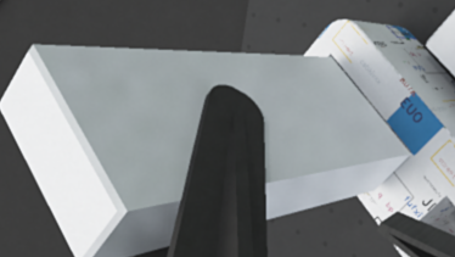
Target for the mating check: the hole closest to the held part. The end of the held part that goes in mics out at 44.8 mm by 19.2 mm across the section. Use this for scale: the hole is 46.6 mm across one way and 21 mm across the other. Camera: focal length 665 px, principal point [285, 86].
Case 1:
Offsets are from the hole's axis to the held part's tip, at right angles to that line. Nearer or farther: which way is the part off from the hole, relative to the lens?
Nearer
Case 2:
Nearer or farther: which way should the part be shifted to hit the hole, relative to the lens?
Farther
